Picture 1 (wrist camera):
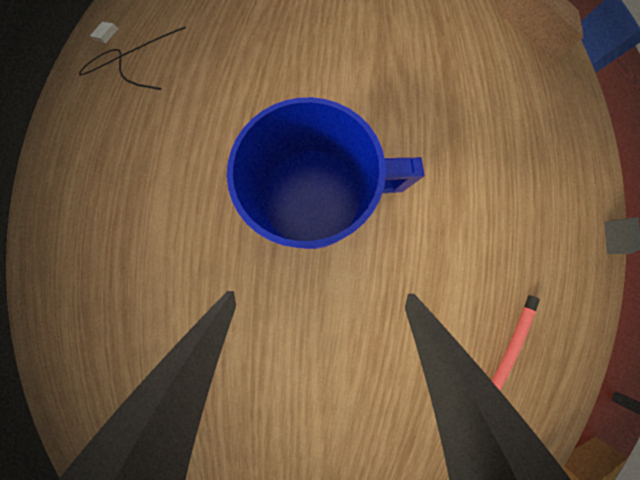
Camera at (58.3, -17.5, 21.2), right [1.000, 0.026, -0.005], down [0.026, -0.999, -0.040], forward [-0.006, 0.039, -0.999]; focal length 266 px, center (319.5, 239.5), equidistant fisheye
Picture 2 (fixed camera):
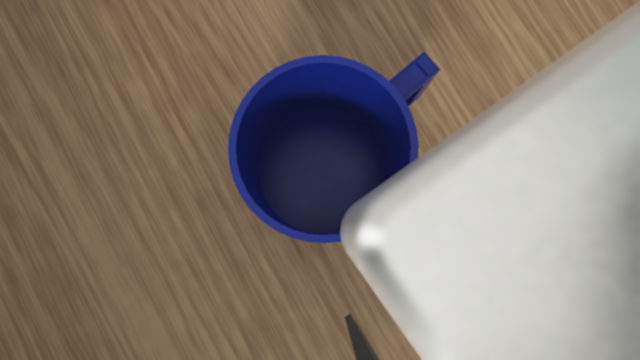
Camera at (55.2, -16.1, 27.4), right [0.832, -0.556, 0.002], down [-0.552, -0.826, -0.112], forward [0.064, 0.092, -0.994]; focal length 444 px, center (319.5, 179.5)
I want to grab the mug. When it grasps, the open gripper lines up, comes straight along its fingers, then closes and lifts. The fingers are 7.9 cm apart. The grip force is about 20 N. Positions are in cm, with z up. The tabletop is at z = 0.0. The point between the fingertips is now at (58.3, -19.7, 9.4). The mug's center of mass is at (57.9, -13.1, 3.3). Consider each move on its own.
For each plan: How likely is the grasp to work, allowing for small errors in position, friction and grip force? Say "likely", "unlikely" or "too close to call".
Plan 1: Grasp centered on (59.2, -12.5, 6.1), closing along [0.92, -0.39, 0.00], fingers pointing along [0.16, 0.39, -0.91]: likely
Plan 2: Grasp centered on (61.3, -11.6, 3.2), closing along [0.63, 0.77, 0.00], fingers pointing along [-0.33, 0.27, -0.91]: unlikely
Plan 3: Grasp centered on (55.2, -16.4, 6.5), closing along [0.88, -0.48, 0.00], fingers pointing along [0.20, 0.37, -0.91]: unlikely
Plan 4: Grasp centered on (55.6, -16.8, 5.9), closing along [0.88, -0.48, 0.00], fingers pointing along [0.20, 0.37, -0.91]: unlikely
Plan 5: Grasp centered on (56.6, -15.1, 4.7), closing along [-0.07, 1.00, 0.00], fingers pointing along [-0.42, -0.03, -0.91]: likely
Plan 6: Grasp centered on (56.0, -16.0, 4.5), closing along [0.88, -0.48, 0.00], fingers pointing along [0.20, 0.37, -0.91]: unlikely
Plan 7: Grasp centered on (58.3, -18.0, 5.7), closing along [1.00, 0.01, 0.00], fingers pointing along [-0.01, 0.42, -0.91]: unlikely
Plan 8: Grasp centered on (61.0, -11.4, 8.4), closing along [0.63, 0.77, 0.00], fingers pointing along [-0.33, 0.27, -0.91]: unlikely
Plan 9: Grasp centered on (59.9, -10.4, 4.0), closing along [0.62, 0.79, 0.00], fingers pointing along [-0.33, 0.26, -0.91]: likely
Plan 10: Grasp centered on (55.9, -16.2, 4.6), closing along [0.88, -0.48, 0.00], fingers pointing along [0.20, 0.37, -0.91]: unlikely
